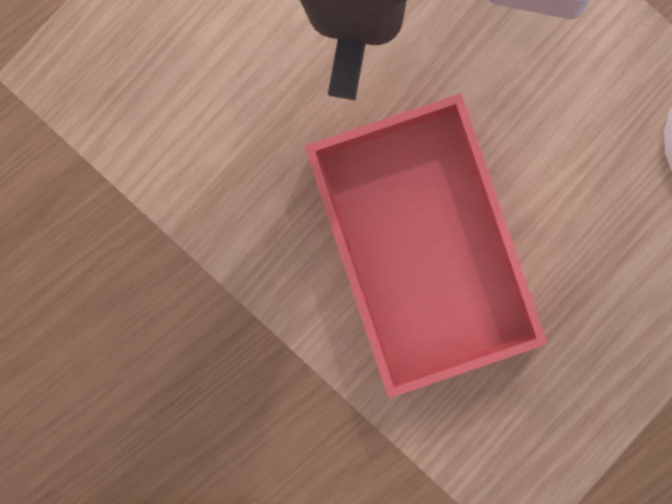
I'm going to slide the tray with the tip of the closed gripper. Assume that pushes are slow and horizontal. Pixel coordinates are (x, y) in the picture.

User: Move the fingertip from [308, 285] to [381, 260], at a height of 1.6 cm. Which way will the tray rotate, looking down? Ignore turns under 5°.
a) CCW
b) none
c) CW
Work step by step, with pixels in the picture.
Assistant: In the picture, it goes mostly right.
The center of mass is at [424, 244].
The push's line passes through the center of mass.
Pushing right, through the center of mass, slides it with almost no turn.
Answer: b
